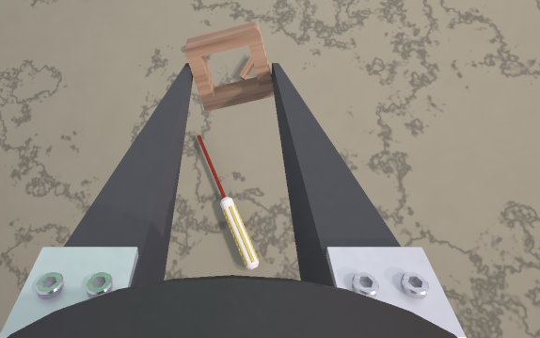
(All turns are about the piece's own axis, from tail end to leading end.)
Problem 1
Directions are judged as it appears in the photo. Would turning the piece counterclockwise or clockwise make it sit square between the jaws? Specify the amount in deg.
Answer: 15° clockwise

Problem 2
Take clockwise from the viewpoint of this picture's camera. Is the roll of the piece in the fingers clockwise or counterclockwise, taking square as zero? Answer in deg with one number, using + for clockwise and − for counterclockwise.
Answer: -15
